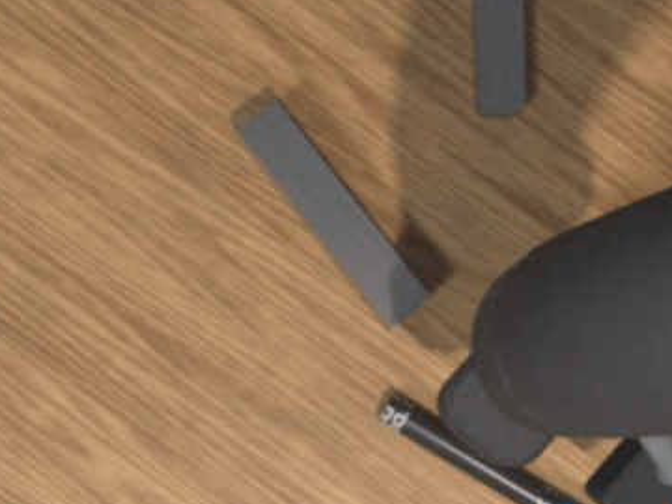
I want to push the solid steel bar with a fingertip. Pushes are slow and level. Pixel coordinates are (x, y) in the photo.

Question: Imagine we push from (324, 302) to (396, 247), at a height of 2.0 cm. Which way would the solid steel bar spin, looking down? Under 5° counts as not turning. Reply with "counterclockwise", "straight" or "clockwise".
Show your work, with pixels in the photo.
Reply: In the photo, it goes mostly right.
The center of mass is at (332, 217).
The push's line passes below the center of mass.
Pushing right, below the center of mass, turns it counterclockwise.
Answer: counterclockwise
